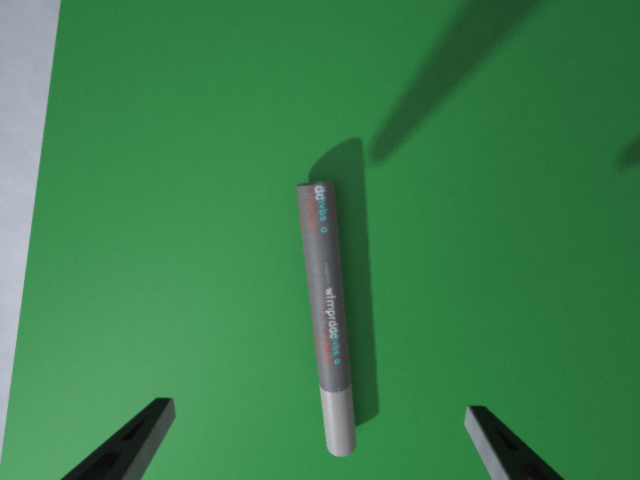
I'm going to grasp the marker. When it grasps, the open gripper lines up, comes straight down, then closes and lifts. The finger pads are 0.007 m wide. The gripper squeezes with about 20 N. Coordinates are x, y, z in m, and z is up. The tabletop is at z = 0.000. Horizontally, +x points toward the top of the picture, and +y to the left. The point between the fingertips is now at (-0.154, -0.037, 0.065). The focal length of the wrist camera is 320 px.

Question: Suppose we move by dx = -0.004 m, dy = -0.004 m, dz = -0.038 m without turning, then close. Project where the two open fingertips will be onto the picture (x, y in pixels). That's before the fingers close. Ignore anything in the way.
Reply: (225, 347) and (436, 352)

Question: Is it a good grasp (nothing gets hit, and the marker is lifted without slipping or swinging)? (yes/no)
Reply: no
